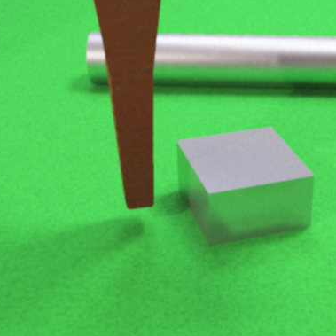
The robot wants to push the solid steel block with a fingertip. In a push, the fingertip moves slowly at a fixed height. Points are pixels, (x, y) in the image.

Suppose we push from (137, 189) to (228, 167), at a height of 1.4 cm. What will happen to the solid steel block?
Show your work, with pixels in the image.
In the image, it goes mostly right.
The center of mass is at (242, 182).
The push's line passes above the center of mass.
Pushing right, above the center of mass, turns it clockwise.
Answer: It slides, and turns clockwise by about 20° (seen from above).
